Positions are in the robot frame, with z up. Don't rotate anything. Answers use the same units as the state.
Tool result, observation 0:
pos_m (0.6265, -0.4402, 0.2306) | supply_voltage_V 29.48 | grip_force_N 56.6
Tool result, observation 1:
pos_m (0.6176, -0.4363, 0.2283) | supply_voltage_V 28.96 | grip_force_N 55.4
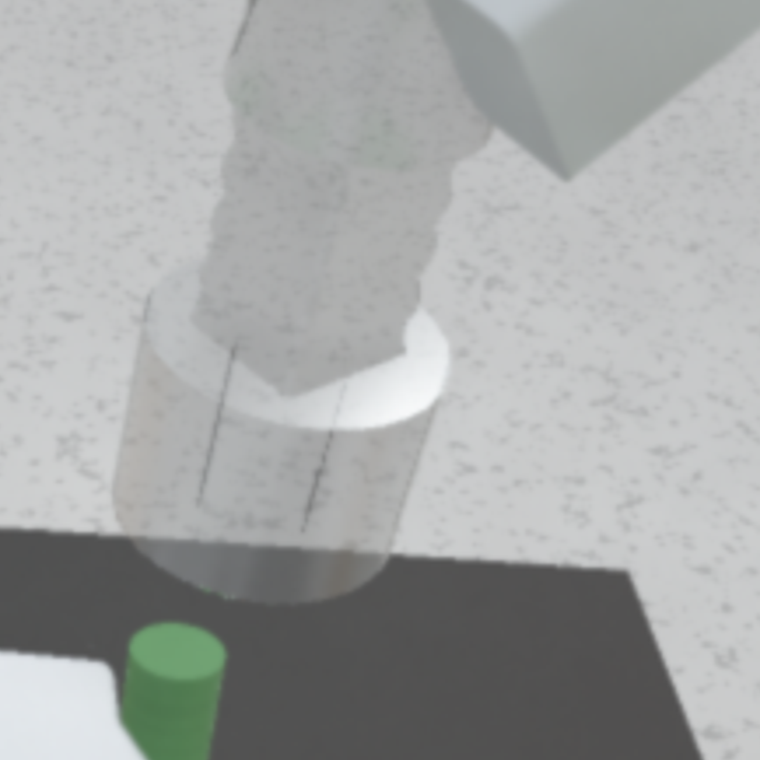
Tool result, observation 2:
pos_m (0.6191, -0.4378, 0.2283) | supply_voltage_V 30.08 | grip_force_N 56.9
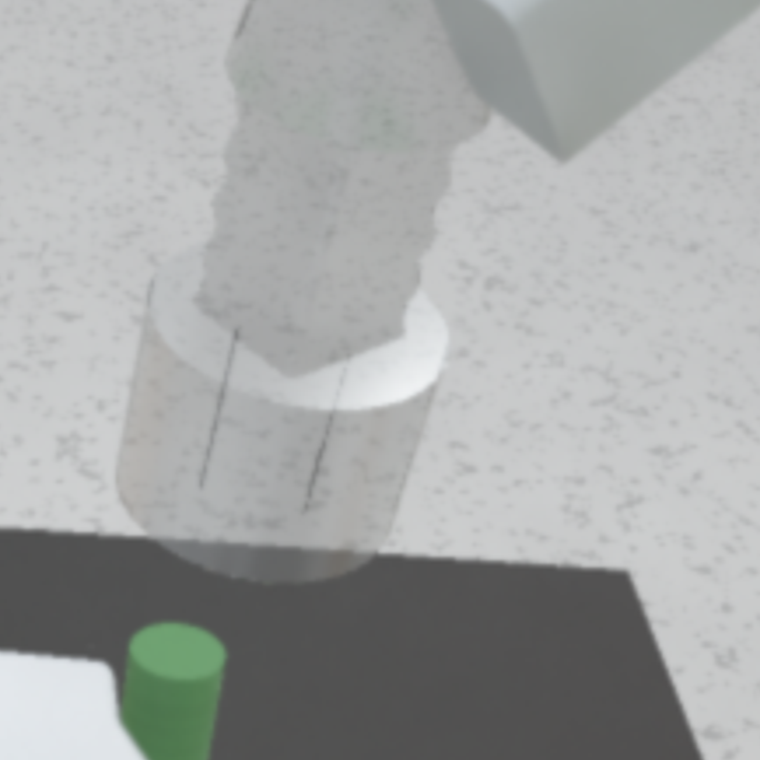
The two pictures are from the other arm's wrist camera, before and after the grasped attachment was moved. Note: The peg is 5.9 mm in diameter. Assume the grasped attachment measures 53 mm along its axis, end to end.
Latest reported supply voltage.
30.08 V

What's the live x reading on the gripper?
0.6191
